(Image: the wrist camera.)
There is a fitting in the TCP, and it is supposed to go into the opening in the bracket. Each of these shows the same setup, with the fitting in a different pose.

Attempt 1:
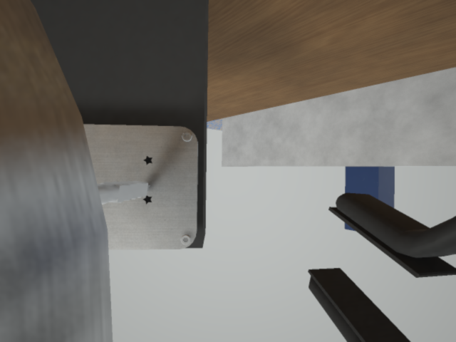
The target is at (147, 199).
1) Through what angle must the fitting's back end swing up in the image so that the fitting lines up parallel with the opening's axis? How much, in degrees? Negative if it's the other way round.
-2
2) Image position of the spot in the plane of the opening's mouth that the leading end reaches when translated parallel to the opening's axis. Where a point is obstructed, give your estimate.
(146, 187)
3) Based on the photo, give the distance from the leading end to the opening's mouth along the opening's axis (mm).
0.2 mm

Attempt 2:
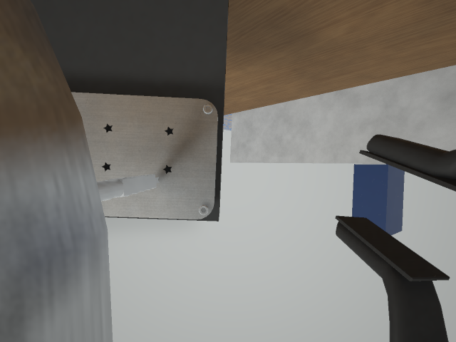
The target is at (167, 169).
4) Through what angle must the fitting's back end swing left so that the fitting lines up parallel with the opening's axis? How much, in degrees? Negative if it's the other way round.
-3
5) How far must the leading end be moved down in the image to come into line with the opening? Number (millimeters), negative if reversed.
-5.8
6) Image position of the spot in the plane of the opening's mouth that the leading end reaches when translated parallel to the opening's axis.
(157, 180)
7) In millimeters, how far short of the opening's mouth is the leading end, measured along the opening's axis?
Hard to tell from nearly end-on: roughly 0 to 14 mm. A side view would help.
